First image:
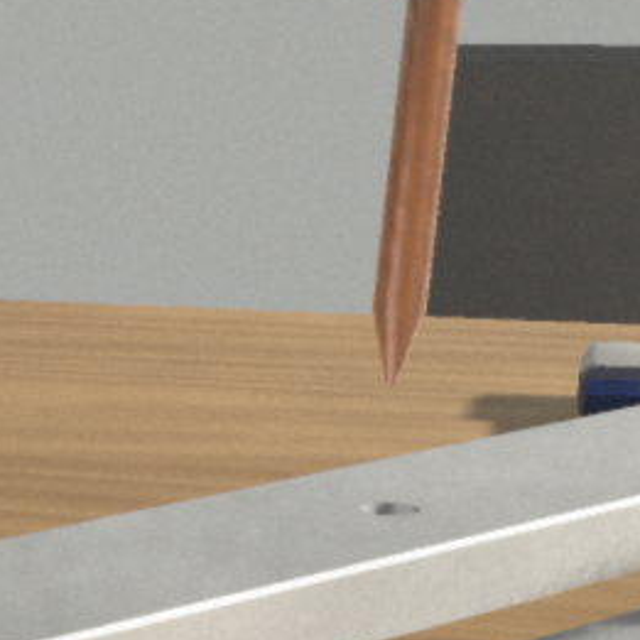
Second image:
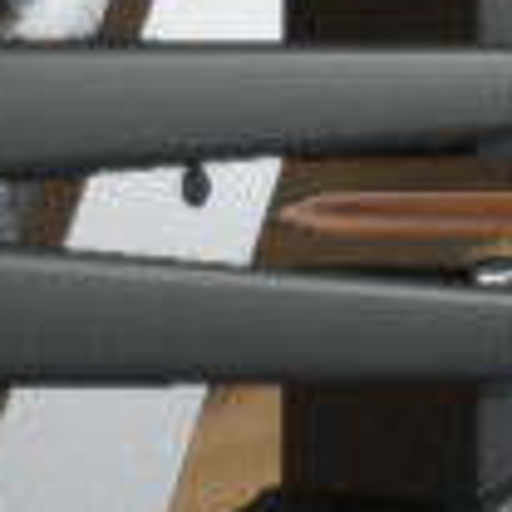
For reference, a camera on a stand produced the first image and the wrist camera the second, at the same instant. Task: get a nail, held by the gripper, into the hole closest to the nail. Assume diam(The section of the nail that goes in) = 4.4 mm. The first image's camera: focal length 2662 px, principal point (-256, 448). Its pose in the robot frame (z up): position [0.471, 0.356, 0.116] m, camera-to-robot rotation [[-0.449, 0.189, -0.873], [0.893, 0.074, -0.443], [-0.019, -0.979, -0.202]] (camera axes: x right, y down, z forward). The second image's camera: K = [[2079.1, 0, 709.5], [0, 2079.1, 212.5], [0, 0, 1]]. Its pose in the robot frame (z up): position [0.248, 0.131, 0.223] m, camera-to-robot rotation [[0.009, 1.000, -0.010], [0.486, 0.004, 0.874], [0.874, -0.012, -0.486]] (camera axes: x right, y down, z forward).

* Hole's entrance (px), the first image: (389, 508)
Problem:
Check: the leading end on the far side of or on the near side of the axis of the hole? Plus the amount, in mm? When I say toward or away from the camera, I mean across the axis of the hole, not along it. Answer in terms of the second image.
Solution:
0.4 mm to the far side
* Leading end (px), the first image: (390, 386)
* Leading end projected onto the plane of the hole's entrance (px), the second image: (198, 214)
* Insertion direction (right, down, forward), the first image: [0.02, 0.98, 0.20]
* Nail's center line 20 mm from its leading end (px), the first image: (416, 155)
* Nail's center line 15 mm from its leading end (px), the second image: (397, 213)
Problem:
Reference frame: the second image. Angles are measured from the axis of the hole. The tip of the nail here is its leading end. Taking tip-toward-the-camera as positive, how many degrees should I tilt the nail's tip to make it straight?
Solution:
-4.8 degrees
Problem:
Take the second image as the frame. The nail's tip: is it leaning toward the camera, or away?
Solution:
toward
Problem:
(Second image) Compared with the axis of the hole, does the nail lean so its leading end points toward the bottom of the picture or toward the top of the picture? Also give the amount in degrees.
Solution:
0.8 degrees up
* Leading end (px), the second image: (279, 213)
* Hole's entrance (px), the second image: (195, 186)
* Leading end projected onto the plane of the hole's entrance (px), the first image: (386, 516)
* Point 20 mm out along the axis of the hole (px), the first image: (396, 283)
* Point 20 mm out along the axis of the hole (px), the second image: (338, 182)
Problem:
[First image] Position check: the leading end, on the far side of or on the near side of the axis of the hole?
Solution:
Near side
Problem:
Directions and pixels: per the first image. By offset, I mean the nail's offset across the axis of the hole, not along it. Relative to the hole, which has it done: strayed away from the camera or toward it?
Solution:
toward
